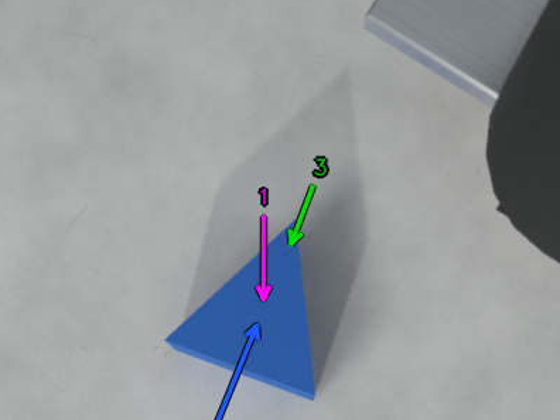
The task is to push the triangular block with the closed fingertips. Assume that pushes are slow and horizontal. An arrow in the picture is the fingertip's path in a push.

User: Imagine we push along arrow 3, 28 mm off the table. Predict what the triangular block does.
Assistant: It slides along with almost no turn.
